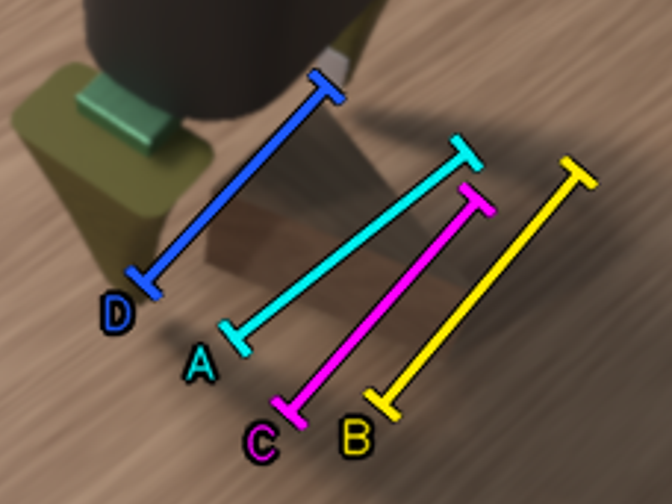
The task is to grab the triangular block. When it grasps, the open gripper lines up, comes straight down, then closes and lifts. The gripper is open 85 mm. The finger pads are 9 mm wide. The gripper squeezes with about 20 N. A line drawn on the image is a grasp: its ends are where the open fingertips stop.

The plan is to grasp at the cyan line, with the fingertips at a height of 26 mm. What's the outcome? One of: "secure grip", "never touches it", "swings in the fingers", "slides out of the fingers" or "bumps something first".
secure grip
